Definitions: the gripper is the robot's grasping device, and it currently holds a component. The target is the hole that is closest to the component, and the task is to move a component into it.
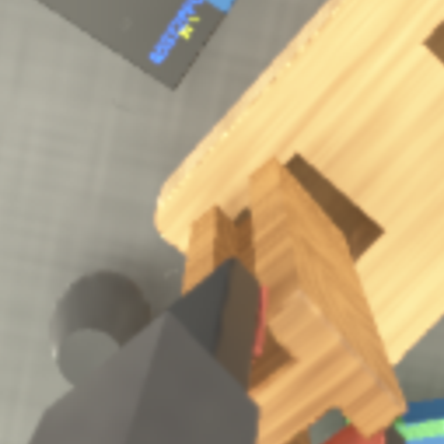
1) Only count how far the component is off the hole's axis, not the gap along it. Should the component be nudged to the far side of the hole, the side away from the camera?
Yes
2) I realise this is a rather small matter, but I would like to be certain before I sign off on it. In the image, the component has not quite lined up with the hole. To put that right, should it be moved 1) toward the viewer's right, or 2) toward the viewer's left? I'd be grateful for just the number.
1
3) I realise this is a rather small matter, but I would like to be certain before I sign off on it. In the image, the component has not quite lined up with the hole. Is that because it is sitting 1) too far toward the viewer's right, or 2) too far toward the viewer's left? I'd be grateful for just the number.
2
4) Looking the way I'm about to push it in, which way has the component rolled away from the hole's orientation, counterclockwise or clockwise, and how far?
Clockwise, 8°.
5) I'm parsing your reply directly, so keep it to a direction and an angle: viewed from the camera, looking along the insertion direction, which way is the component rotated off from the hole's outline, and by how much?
clockwise 8°
